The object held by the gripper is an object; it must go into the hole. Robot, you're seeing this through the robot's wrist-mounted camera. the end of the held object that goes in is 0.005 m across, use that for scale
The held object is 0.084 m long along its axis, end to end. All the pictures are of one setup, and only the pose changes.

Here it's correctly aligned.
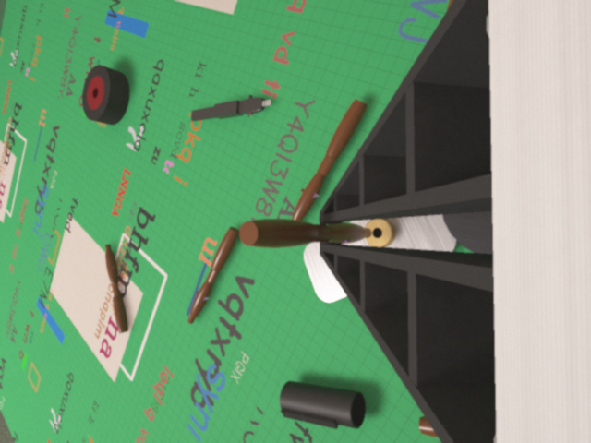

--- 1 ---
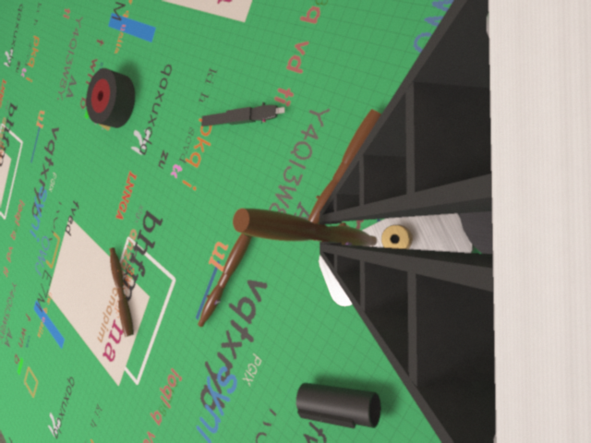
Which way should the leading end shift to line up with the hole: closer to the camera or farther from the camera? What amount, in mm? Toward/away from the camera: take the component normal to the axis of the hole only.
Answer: Closer, 2 mm
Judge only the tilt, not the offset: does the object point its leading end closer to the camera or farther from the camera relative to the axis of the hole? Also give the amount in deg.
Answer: Closer, 6°
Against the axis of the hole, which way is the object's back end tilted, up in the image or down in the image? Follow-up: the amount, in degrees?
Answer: Up, 6°
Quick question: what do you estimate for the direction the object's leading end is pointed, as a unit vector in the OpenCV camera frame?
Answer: [0.65, 0.11, 0.75]

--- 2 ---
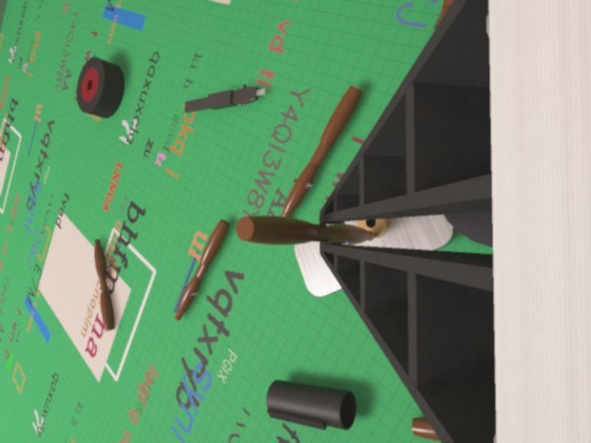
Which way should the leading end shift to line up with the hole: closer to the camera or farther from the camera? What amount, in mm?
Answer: Farther, 1 mm
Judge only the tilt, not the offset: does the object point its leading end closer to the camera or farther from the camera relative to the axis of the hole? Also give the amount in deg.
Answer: Closer, 2°
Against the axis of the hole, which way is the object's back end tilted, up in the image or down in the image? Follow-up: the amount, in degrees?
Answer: 0°
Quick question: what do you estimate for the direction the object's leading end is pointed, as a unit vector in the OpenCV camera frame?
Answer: [0.62, 0.05, 0.78]

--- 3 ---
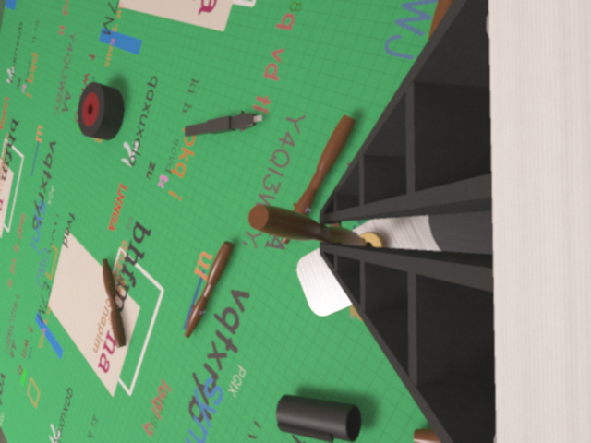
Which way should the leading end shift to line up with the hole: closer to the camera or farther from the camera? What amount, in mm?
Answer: Farther, 2 mm
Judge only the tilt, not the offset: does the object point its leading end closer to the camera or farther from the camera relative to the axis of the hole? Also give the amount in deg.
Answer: Farther, 5°
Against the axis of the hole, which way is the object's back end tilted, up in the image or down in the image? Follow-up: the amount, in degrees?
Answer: Up, 6°
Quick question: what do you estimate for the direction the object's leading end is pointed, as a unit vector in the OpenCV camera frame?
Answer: [0.53, 0.13, 0.84]

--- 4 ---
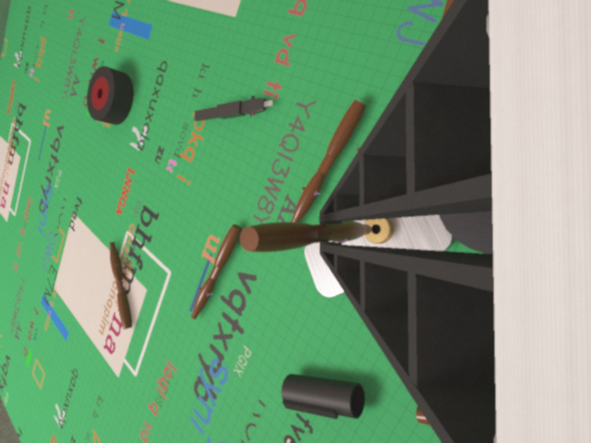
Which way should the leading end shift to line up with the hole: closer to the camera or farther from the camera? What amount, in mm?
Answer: Farther, 3 mm
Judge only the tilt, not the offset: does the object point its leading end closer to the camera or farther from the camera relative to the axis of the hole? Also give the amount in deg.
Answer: 0°
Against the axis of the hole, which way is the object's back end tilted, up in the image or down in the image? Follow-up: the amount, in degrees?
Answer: Down, 2°
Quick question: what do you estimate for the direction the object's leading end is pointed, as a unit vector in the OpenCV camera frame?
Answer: [0.59, -0.02, 0.81]

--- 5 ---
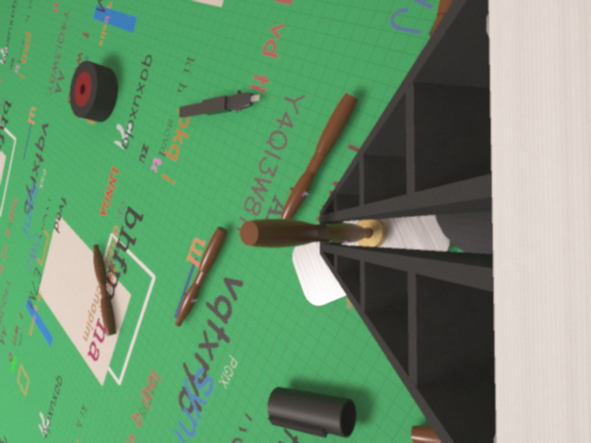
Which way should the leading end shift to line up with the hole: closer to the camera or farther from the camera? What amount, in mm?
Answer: 0 mm
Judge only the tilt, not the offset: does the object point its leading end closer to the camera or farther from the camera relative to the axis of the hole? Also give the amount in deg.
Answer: 0°
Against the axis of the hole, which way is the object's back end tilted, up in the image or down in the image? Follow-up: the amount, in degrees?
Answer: 0°
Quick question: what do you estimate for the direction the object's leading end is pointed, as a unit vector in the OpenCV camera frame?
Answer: [0.59, 0.02, 0.81]
